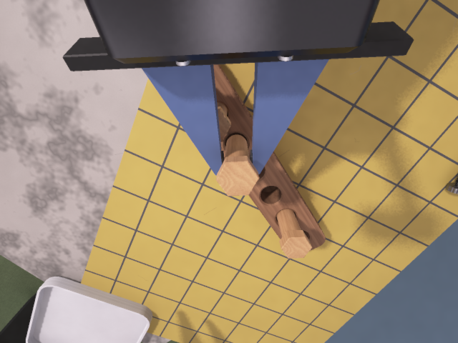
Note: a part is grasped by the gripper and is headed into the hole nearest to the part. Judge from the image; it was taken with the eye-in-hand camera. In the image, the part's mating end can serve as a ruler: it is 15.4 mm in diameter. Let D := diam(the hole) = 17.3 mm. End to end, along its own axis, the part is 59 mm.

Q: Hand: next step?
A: It's lined up and straight, so guide it straight in.
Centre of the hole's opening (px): (236, 144)
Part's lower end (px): (236, 144)
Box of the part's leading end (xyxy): [226, 134, 247, 154]
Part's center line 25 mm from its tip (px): (236, 156)
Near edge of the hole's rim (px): (235, 133)
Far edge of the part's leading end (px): (236, 154)
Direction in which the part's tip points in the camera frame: [0.02, -0.40, 0.91]
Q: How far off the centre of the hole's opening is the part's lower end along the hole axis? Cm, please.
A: Can't tell exactly from this far: about 0.00 to 1.40 cm. A closer look would help.
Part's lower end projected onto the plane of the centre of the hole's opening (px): (236, 143)
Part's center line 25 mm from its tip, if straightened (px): (236, 156)
